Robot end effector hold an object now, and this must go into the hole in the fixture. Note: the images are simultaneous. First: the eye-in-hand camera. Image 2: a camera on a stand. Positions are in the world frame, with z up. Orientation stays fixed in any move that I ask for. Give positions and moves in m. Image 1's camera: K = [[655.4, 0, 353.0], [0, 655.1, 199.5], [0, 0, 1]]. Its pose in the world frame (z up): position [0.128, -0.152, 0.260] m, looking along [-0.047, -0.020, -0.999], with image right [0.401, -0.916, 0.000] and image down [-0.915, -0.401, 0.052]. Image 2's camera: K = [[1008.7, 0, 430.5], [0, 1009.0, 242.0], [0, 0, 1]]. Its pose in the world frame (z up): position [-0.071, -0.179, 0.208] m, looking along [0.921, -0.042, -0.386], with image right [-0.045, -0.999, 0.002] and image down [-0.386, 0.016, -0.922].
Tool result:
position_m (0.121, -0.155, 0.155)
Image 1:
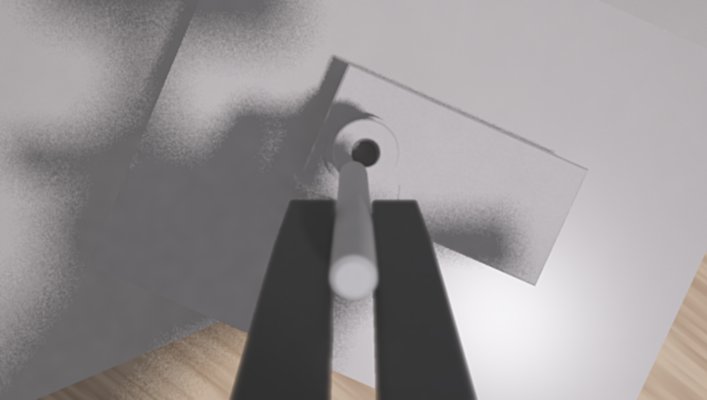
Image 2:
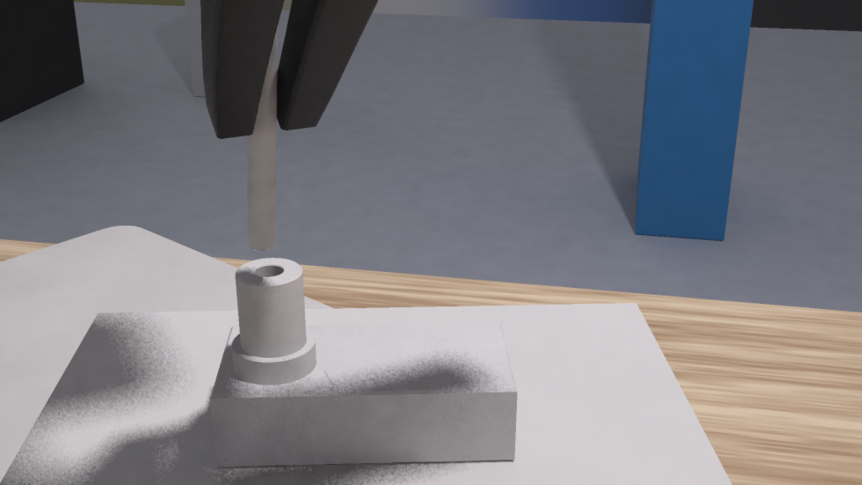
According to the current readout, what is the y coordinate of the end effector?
-0.155
